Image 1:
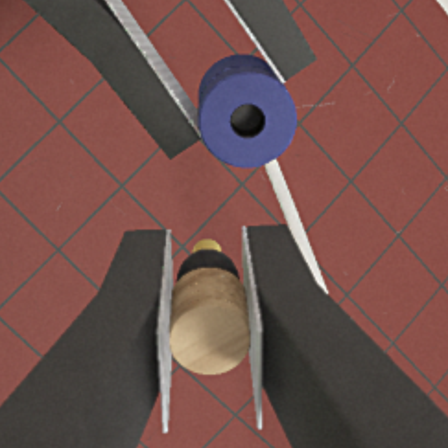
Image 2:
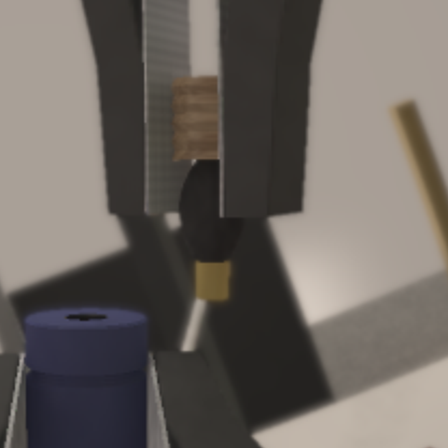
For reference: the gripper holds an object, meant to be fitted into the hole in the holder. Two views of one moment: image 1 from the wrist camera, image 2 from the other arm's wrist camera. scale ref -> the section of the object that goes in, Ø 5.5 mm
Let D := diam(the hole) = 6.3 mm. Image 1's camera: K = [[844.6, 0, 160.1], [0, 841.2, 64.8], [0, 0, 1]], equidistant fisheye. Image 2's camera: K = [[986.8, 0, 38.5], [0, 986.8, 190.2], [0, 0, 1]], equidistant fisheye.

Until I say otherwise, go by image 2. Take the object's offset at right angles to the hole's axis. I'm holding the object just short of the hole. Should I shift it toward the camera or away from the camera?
I should shift it toward the camera.
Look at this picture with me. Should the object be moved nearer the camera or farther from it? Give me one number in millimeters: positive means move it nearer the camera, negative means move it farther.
+18.5 mm
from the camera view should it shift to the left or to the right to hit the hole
to the left
